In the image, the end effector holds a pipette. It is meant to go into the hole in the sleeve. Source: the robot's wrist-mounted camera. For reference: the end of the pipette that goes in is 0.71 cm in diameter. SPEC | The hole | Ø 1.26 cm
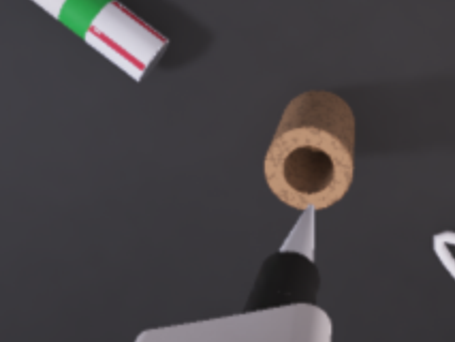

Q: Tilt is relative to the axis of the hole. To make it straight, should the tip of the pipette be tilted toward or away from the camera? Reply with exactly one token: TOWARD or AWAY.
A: TOWARD

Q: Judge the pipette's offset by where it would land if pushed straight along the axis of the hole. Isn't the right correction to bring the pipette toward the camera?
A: No

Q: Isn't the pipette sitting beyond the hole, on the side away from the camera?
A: No

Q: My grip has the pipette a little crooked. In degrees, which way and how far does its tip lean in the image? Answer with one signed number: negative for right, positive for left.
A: -2.6°

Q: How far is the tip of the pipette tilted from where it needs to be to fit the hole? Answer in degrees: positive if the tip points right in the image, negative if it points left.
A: +2.6°

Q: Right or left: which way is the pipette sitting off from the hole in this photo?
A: right
